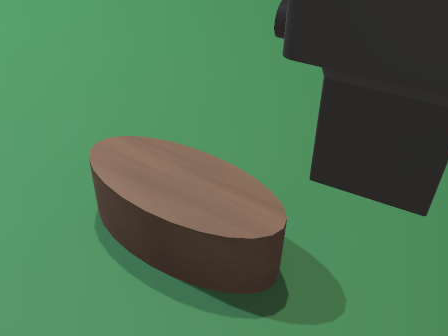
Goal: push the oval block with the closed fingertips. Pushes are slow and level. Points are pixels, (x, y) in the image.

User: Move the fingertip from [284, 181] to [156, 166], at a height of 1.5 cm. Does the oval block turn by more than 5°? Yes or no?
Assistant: Yes
